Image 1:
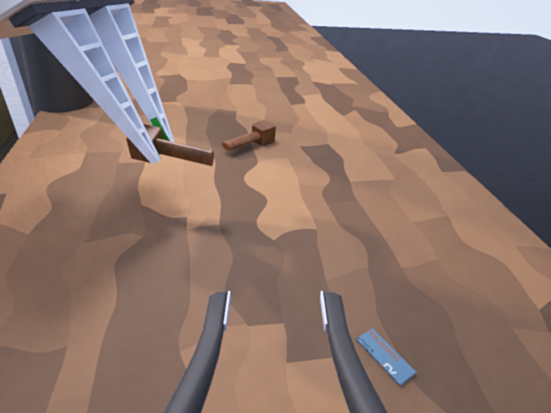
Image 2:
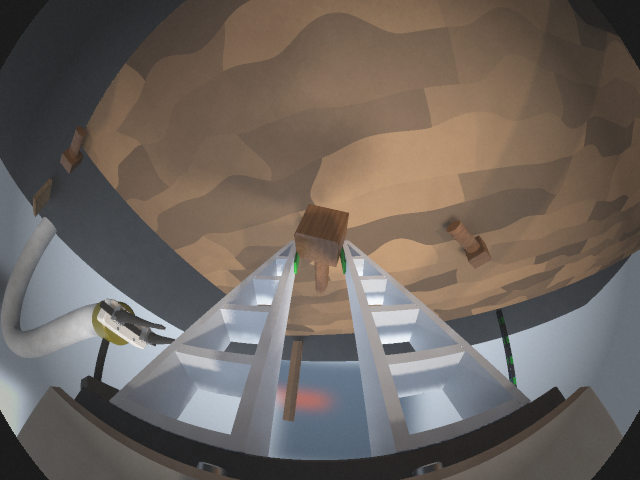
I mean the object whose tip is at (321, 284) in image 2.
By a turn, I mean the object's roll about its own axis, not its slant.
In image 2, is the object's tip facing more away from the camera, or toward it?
away

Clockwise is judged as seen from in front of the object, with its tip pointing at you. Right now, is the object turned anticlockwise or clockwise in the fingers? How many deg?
17 deg anticlockwise

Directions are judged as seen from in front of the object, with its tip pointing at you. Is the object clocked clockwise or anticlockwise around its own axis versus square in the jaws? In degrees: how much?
17 deg anticlockwise

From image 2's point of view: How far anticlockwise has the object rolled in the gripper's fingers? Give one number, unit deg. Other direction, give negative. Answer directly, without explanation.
-17

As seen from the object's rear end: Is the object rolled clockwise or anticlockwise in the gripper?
clockwise
